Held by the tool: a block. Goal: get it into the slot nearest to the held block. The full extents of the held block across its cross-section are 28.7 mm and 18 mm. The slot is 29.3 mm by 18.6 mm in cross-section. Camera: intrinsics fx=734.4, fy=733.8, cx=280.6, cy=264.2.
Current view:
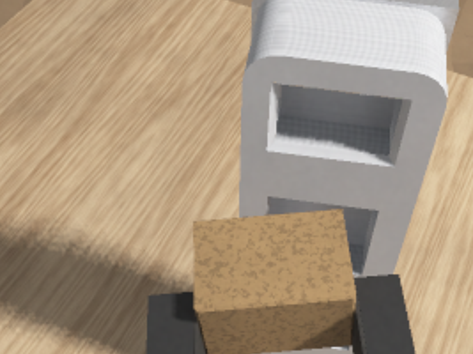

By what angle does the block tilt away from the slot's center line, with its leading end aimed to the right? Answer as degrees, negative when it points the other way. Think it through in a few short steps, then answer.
Leading end at [270, 241]
20 mm back along its center line: [277, 326]
If it were straight, that would be at [256, 325]
The difference has a component of 20.5 px to the right
At about 5.37 px/mm, that's 20.5 / 5.37 = 3.8 mm
Its rear end leans asin(3.8 / 20) = 11° that way, so its leading end points to the left
Answer: -11
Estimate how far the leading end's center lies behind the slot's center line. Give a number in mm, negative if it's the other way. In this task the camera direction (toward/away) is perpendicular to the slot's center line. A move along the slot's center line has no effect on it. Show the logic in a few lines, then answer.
Leading end at [270, 241], slot at [335, 126]
Gap along the axis ≈ 43.3 mm
Pushed straight in, it lands at [292, 99]
Its miss has a component of 21.3 px toward the viewer
Scale that way ≈ 3.17 px/mm
Offset = 21.3 / 3.17 = 6.7 mm
Answer: -6.7
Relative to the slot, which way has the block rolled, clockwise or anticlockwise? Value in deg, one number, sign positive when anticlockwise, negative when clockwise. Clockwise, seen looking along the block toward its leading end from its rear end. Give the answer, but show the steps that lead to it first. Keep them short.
Across its leading end, its midline runs from [202, 247] to [338, 235]
Matched to the slot, that would run from [201, 243] to [337, 240]
So it's rolled about 6° anticlockwise
Answer: 6
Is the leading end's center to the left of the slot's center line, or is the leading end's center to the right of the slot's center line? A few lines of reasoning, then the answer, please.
Leading end at [270, 241], slot at [335, 126]
Gap along the axis ≈ 43.3 mm
Pushed straight in, it lands at [292, 99]
Its miss has a component of 46.2 px to the left
Scale that way ≈ 4.16 px/mm
Offset = 46.2 / 4.16 = 11.1 mm
Answer: Left
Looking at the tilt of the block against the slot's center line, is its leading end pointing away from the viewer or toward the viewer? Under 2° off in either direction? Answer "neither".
neither
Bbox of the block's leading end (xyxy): [196, 209, 339, 271]
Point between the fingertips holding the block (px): [275, 304]
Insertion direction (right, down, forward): [0.11, -0.80, 0.59]
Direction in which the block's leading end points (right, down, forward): [-0.08, -0.81, 0.58]
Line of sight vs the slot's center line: 43°
